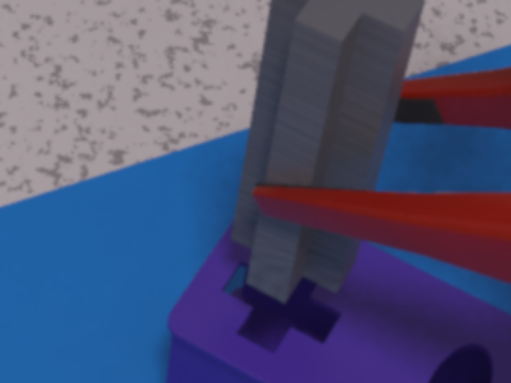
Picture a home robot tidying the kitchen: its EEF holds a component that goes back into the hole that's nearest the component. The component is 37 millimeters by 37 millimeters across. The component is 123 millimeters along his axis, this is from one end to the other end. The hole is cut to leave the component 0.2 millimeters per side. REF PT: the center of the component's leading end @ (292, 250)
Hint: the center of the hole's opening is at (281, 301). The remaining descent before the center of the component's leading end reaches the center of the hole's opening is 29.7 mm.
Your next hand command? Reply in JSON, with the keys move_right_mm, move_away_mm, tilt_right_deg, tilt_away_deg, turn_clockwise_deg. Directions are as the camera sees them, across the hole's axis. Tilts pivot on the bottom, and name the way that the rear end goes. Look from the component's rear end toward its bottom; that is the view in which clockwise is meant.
{"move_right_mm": -0.1, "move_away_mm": 0.1, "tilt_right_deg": 0, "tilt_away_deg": 0, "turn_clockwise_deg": 0}
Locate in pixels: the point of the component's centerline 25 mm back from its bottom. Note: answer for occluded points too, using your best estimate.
(302, 204)
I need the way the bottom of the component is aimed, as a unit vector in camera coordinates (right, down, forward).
[-0.02, 0.67, 0.74]
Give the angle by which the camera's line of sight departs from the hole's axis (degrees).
33
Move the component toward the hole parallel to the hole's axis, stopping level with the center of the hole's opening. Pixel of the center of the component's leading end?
(282, 302)
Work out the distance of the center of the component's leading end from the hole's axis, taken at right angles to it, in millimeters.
0.1
